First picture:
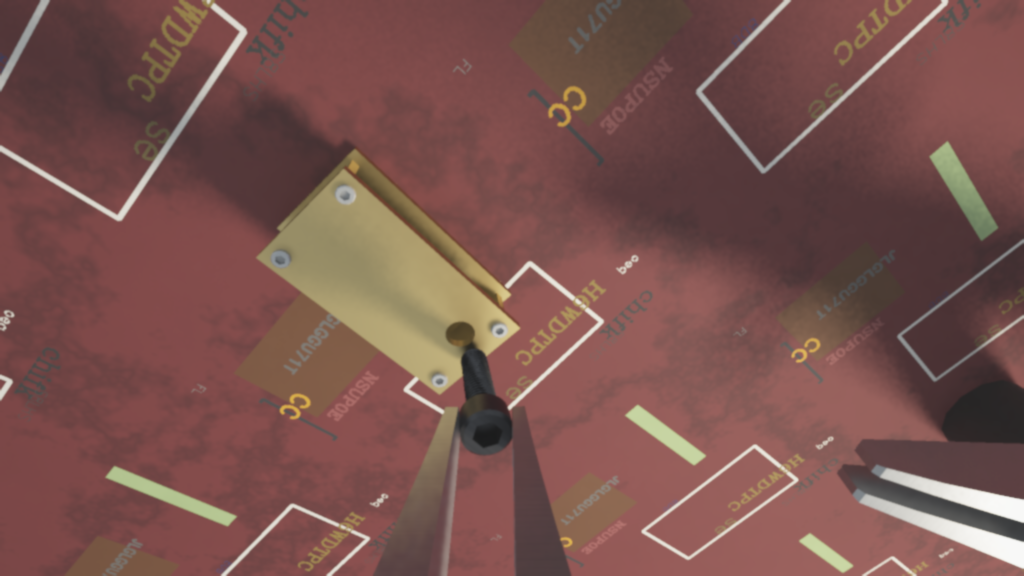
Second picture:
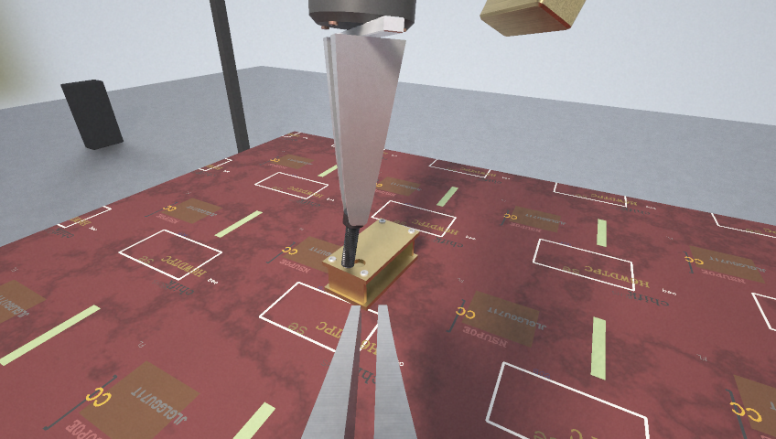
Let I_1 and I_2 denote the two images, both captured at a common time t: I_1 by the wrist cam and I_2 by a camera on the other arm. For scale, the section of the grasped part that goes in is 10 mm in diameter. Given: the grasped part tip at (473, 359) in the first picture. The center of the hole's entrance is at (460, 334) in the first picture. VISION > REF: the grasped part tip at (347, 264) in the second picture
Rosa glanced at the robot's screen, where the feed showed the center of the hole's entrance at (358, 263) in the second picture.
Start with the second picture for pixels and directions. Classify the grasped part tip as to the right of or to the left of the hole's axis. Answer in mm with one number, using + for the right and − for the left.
-8.4

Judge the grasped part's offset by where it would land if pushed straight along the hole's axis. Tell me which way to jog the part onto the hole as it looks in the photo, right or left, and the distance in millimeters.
Right, 8.4 millimeters

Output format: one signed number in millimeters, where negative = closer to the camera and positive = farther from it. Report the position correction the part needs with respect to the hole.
6.0

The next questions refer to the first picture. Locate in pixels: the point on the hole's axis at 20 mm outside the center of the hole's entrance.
(463, 367)

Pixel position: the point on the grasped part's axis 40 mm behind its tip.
(485, 422)

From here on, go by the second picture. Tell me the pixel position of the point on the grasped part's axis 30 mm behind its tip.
(352, 230)

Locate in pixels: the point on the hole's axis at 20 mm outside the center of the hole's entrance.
(358, 241)

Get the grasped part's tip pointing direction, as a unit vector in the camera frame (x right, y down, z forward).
[-0.16, 0.86, 0.48]

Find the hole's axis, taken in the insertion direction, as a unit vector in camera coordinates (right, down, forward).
[-0.02, 0.86, 0.50]

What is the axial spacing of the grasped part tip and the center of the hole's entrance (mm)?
3.5 mm

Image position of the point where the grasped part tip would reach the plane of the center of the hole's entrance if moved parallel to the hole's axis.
(347, 268)

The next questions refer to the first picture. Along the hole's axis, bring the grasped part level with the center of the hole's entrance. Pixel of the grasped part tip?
(473, 354)

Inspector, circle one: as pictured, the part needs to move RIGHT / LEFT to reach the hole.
Left

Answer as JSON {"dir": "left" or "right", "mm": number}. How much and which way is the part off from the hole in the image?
{"dir": "right", "mm": 4.0}

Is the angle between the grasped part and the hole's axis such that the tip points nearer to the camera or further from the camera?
Further

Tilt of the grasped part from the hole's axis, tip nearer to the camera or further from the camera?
Further

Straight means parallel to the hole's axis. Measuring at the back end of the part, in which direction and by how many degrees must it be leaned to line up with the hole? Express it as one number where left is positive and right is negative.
+2°
